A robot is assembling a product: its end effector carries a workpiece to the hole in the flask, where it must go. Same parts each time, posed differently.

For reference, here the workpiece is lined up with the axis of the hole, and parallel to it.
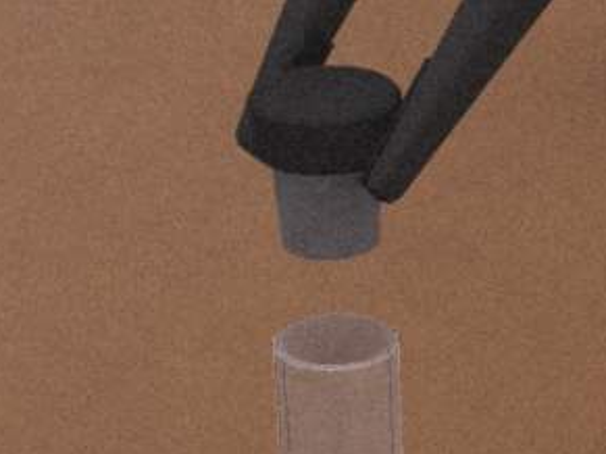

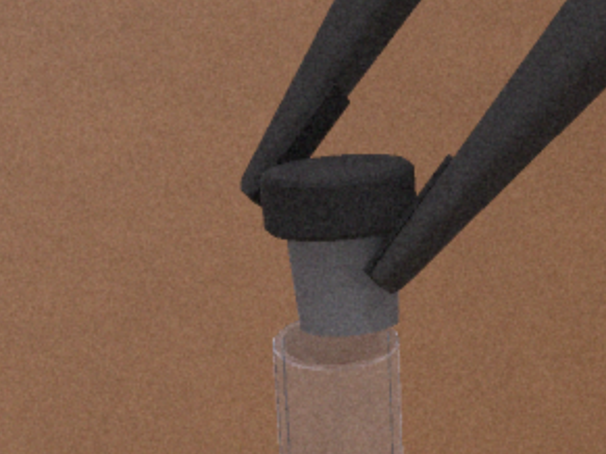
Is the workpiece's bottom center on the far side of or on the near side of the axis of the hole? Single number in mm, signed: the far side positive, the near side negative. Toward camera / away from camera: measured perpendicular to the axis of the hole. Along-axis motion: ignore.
-11.5

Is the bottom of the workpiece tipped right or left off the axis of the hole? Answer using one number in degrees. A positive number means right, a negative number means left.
+2

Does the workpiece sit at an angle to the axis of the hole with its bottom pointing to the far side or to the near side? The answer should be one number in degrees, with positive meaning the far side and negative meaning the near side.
-13

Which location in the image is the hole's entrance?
[335, 340]

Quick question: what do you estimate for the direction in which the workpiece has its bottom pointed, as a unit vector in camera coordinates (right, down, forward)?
[0.08, 0.94, 0.33]

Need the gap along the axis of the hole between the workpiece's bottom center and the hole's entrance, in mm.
8.7

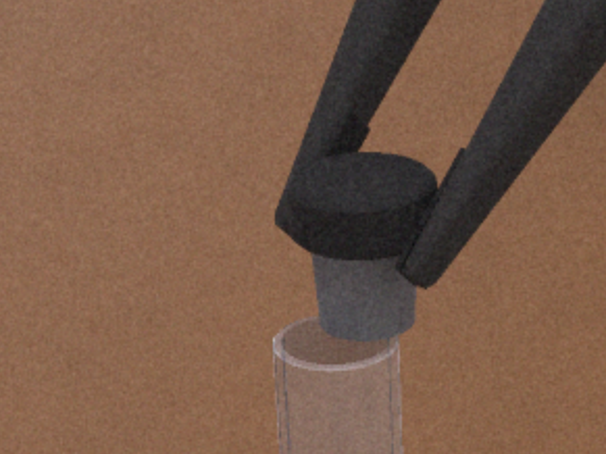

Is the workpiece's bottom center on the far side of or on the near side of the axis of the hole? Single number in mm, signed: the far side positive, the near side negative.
+4.5

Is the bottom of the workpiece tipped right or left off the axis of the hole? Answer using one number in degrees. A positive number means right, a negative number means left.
0

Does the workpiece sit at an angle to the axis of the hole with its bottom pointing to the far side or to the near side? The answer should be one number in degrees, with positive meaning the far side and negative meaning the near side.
-1

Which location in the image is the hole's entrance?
[335, 340]

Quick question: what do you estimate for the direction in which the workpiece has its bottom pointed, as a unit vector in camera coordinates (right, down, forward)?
[0.04, 0.85, 0.52]

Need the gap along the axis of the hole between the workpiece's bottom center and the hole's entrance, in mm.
1.5

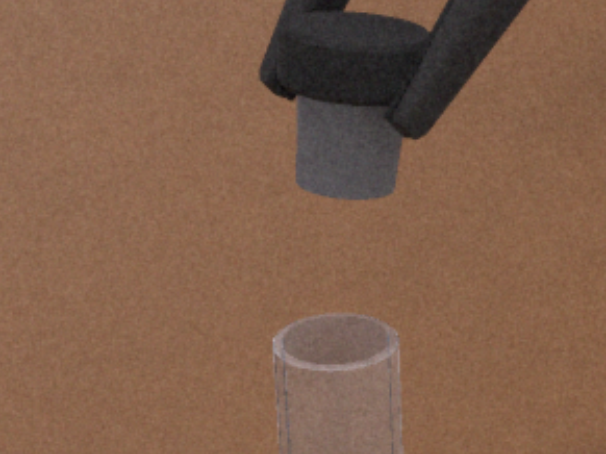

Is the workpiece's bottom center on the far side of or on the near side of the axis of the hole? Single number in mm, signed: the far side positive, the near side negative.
+2.5

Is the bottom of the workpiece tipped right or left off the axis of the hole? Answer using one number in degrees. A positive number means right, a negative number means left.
-7

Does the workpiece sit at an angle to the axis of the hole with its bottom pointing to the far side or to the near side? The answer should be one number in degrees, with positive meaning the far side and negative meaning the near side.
-7

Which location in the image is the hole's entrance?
[335, 340]

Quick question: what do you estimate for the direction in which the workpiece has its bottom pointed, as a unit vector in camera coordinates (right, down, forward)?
[-0.08, 0.90, 0.43]

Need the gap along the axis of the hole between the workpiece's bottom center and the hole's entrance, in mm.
29.3

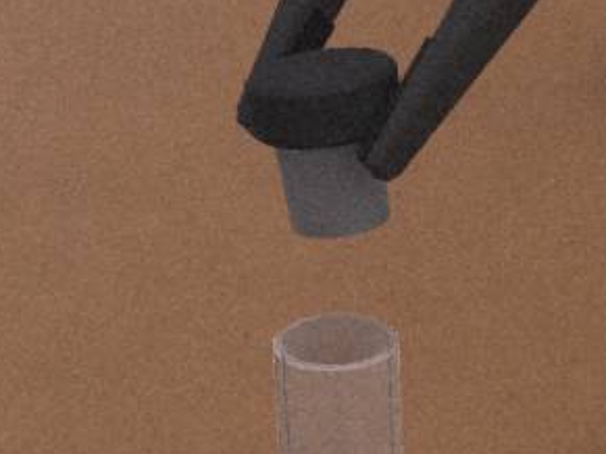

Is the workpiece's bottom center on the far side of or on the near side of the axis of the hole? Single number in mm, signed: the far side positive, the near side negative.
+2.0

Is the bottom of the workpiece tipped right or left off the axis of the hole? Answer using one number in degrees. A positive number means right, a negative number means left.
+5

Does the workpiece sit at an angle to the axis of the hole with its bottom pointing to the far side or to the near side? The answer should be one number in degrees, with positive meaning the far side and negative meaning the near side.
-5

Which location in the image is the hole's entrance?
[335, 340]

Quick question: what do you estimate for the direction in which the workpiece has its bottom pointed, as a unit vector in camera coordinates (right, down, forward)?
[0.13, 0.88, 0.46]

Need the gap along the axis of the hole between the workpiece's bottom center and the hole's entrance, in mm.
22.7

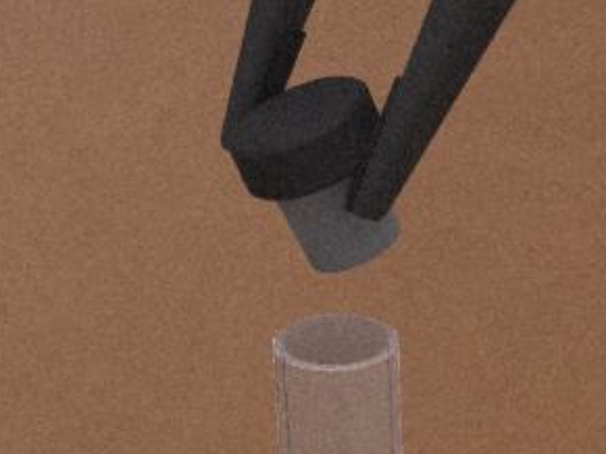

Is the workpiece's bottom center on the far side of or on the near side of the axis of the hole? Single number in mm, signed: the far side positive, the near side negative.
+6.7

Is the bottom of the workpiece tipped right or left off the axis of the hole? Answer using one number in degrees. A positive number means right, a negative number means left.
+20

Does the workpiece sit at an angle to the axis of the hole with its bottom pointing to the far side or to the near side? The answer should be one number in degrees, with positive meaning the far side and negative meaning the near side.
0

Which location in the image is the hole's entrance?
[335, 340]

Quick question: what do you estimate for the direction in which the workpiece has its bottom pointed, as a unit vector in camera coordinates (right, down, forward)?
[0.38, 0.77, 0.51]

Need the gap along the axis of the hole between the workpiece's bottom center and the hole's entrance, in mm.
15.5

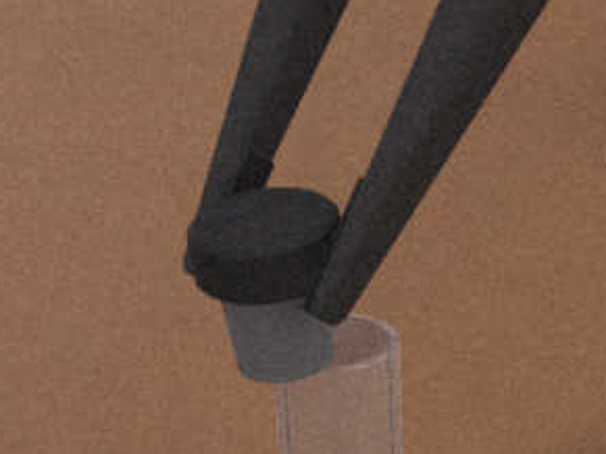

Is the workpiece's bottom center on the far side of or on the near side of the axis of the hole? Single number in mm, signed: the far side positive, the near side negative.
-8.6

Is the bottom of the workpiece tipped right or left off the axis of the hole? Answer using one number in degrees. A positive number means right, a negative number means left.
+6

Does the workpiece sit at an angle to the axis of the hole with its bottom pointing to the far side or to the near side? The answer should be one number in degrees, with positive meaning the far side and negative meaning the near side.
+1

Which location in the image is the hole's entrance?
[335, 340]

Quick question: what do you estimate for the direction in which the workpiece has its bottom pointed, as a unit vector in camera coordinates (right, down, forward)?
[0.13, 0.83, 0.55]

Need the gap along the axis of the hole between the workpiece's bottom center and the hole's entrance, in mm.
1.0

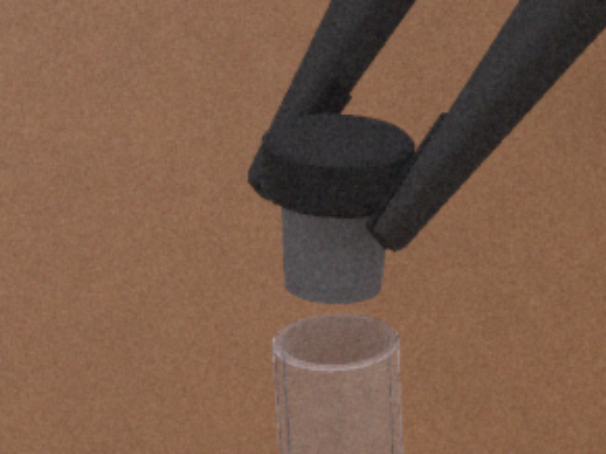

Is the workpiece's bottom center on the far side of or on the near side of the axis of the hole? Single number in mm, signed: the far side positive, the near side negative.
0.0

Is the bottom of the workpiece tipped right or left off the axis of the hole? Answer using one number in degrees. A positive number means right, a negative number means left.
-5

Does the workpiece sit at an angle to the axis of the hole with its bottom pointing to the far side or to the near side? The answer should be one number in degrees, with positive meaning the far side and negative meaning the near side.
-3

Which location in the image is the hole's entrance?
[335, 340]

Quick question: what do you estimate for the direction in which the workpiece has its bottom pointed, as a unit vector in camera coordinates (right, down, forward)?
[-0.04, 0.87, 0.49]

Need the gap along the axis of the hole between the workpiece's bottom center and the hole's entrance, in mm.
11.0
